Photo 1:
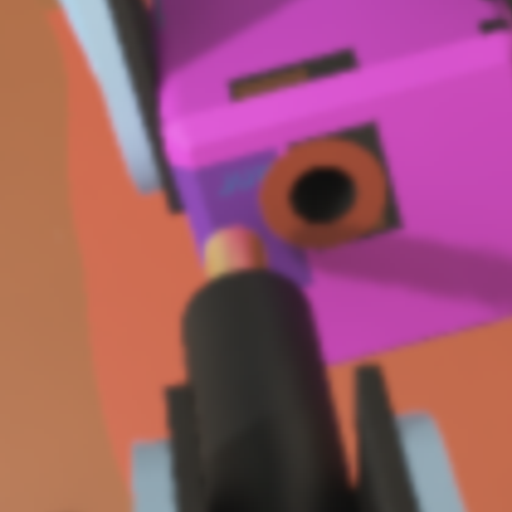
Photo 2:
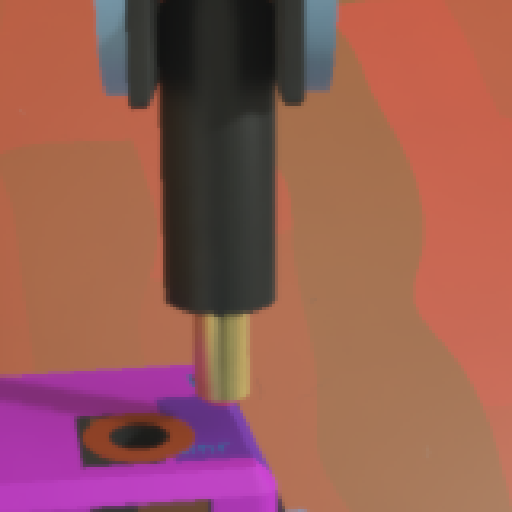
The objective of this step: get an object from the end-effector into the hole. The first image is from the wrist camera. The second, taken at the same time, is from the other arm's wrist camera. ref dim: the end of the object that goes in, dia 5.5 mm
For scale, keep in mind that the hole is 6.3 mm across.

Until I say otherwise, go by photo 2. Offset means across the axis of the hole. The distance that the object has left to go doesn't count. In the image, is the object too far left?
No
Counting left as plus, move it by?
8.5 mm
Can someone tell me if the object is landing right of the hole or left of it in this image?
It's landing right of it.
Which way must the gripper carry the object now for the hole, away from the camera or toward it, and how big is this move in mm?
Toward the camera, 2.1 mm.
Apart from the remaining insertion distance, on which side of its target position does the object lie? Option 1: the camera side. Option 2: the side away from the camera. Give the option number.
2
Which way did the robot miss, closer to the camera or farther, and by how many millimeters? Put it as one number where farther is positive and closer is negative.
+2.1 mm
